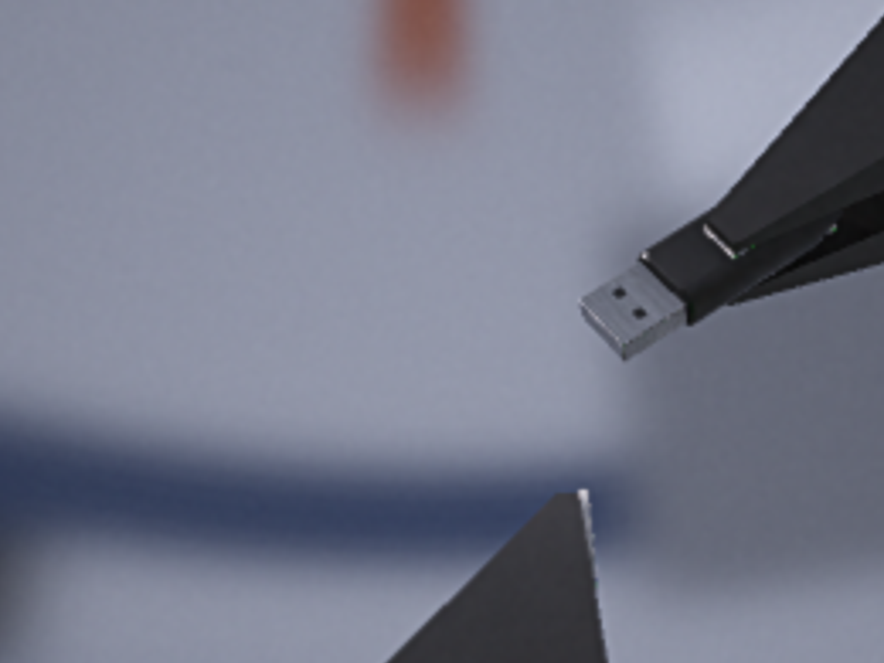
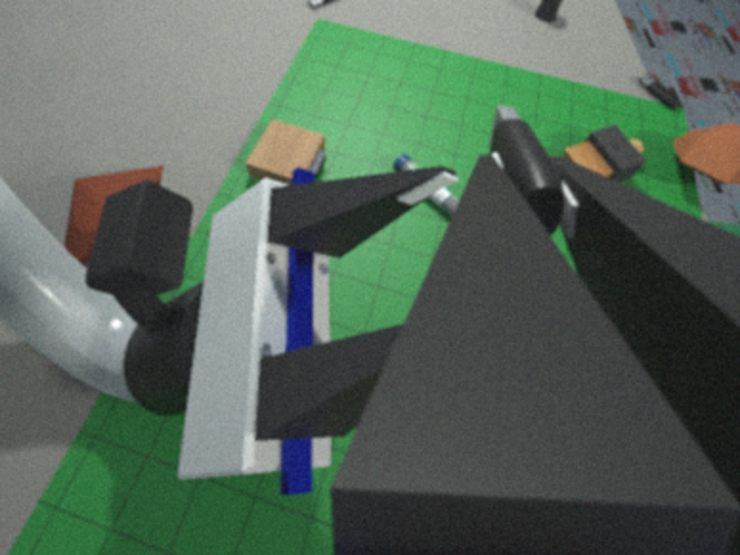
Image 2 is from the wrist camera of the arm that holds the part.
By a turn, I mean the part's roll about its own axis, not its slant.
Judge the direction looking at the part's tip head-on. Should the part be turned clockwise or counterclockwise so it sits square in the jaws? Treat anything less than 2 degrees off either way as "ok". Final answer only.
Clockwise
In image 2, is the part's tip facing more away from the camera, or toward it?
Away
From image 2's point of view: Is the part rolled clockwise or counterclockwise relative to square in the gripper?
Clockwise
